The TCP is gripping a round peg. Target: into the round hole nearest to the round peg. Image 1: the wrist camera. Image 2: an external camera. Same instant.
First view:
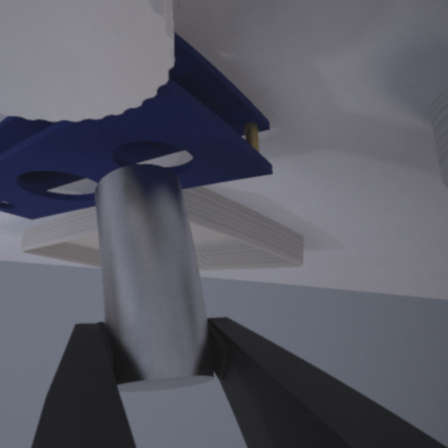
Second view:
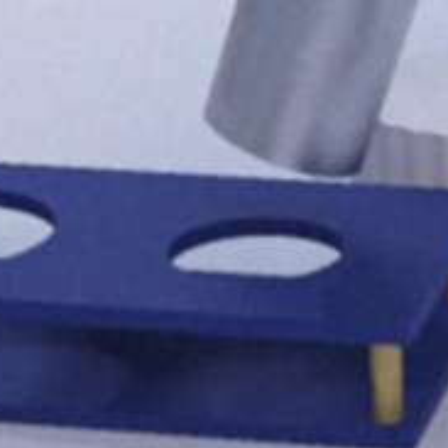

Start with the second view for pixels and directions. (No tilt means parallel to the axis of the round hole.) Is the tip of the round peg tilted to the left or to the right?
The tip is tilted to the left.
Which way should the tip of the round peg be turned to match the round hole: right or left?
Right
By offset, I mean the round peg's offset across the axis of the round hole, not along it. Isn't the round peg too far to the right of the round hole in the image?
Yes
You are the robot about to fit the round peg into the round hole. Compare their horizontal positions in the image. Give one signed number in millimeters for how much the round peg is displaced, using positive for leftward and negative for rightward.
-5.8 mm
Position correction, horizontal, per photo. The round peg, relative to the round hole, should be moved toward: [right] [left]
Left
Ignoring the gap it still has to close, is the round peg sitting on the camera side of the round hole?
No
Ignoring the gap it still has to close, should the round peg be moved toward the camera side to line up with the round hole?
Yes
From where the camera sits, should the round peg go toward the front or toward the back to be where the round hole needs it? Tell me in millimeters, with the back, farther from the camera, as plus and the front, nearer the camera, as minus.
-8.2 mm
